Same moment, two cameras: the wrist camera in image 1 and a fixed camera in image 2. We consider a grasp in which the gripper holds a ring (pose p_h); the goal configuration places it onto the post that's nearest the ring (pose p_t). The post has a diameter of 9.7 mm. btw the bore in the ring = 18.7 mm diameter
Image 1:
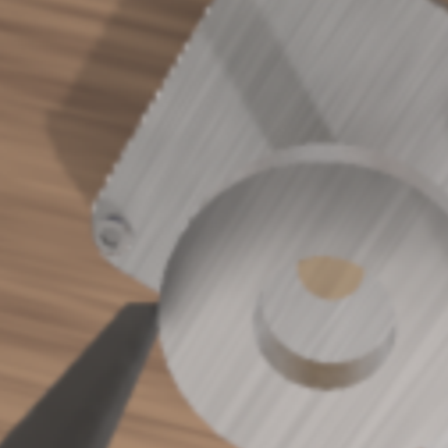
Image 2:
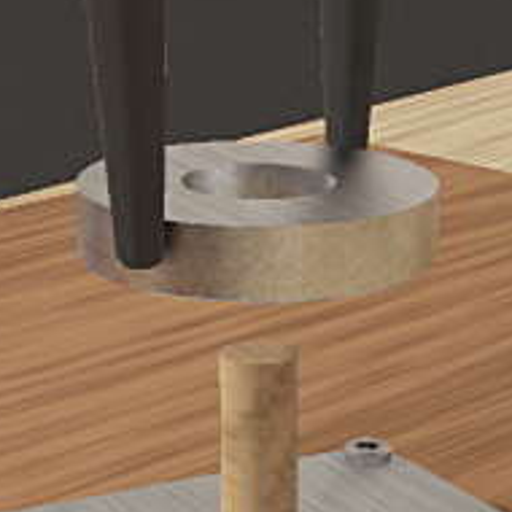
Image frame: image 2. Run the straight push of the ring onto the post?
Yes. It's lined up and straight, so guide it straight on.

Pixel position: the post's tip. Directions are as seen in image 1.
x=330, y=268

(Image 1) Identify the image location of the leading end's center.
x=329, y=299

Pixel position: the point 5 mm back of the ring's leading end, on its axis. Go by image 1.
x=326, y=313

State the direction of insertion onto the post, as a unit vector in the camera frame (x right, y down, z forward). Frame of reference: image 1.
[0.04, -0.42, 0.90]

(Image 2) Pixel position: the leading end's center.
x=257, y=253

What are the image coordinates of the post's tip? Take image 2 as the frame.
x=259, y=352

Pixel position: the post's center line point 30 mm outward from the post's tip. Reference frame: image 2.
x=260, y=111

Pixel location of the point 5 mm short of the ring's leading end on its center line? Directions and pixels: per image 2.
x=257, y=213

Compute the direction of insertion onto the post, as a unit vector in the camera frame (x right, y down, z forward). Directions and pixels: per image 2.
[-0.01, 0.92, 0.38]

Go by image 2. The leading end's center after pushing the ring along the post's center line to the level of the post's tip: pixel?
x=257, y=353

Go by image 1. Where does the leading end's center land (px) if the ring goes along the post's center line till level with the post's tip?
x=336, y=267

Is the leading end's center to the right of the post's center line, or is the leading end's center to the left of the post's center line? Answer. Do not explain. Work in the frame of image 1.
Right

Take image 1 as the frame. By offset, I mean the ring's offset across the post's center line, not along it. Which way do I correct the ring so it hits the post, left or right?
left
